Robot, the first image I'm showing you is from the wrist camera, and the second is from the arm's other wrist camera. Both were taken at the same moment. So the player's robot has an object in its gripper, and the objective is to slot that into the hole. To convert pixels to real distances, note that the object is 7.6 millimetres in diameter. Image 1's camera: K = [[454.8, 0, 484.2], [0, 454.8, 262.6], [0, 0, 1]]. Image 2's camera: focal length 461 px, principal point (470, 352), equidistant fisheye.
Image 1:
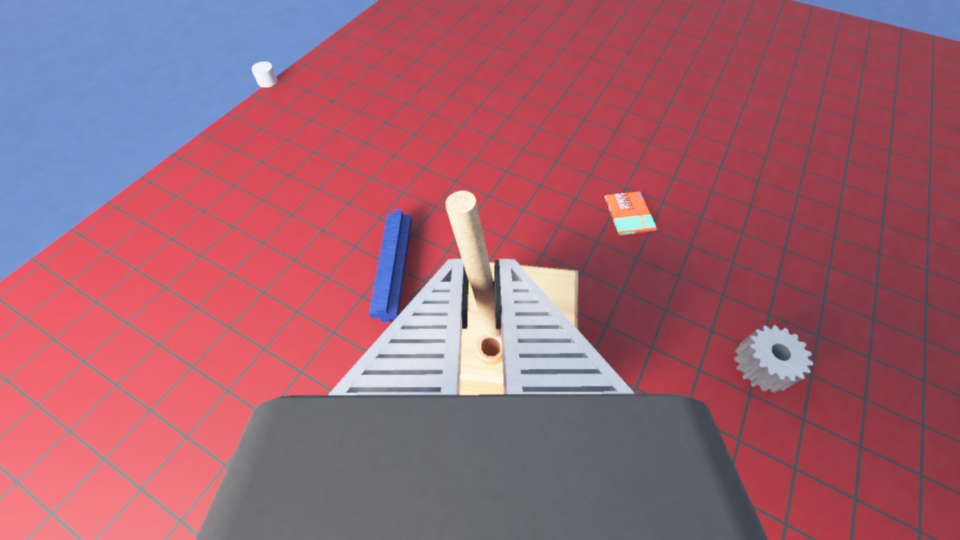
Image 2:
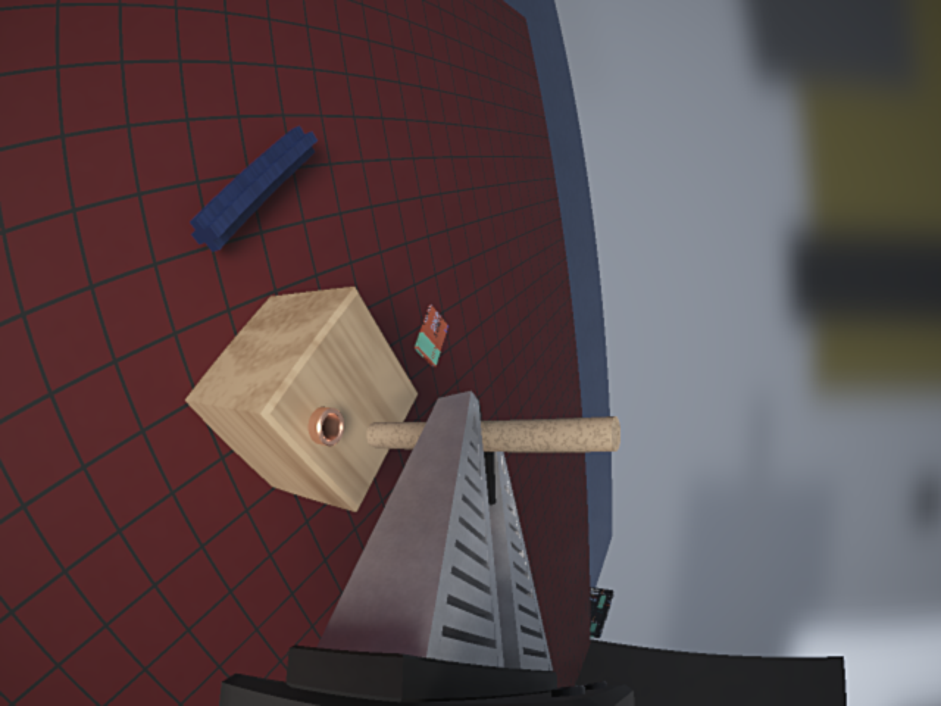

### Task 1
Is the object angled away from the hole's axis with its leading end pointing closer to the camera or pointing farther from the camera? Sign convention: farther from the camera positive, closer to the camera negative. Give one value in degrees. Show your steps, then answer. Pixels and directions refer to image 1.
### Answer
Leading end at (494, 328)
50 mm back along its center line: (473, 250)
If it were straight, that would be at (497, 252)
The difference has a component of 1.9 px farther from the camera
At about 2.86 px/mm, that's 1.9 / 2.86 = 0.7 mm
Its back end leans asin(0.7 / 50) = 1° that way, so its leading end points closer to the camera
Answer: -1

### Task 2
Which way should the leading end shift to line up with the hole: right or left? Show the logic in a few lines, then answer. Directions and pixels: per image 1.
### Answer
Leading end at (494, 328), hole at (491, 346)
Gap along the axis ≈ 17.4 mm
Pushed straight in, it lands at (493, 346)
Its miss has a component of 2.2 px right
Scale that way ≈ 2.44 px/mm
Offset = 2.2 / 2.44 = 0.9 mm
Answer: Left
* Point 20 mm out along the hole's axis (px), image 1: (491, 325)
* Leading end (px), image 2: (375, 434)
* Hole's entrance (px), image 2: (332, 427)
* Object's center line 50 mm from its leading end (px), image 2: (529, 435)
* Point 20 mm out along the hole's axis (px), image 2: (380, 434)
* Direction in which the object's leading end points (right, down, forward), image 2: [-0.83, 0.10, 0.55]
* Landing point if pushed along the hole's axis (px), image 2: (333, 428)
